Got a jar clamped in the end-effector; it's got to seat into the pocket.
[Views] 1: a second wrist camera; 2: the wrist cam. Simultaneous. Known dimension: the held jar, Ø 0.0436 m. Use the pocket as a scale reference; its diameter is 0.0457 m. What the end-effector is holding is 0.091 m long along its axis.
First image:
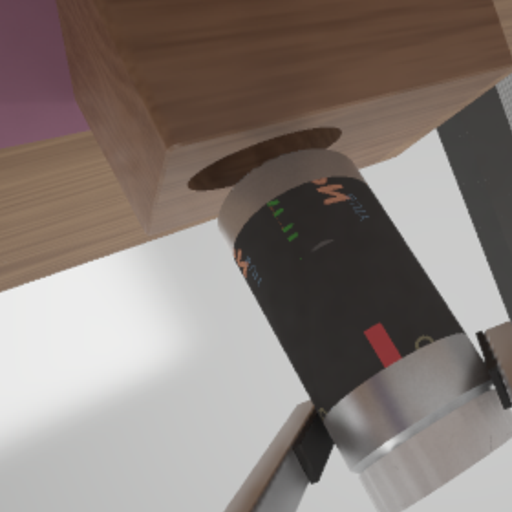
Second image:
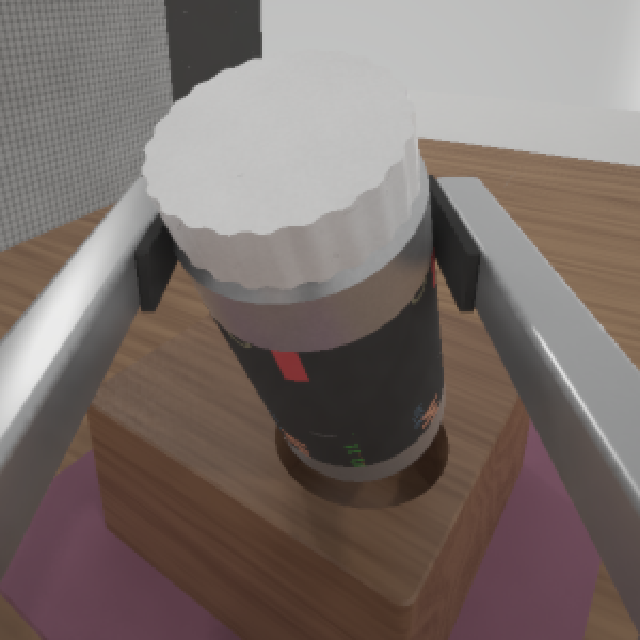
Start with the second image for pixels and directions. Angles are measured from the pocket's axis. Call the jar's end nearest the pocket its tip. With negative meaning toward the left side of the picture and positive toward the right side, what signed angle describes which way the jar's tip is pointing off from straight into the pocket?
+9°
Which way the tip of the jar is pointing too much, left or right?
It points too much to the right.
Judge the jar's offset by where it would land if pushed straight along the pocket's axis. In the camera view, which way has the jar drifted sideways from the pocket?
To the left
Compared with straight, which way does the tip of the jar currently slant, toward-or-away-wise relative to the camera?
Away from the camera
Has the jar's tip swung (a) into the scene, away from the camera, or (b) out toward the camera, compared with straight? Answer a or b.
a
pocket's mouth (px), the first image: (268, 160)
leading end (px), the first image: (289, 199)
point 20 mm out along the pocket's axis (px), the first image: (298, 225)
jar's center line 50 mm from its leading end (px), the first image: (374, 339)
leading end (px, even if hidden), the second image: (359, 394)
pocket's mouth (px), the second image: (360, 434)
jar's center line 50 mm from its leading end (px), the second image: (324, 284)
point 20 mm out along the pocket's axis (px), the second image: (363, 372)
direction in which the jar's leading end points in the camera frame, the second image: [0.20, 0.69, 0.70]
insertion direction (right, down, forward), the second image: [0.00, 0.94, 0.35]
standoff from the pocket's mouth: 12.1 mm
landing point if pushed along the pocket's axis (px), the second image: (357, 431)
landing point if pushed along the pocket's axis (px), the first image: (271, 159)
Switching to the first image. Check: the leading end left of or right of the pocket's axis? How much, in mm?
right, 1.0 mm
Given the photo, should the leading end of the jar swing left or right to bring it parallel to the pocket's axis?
right
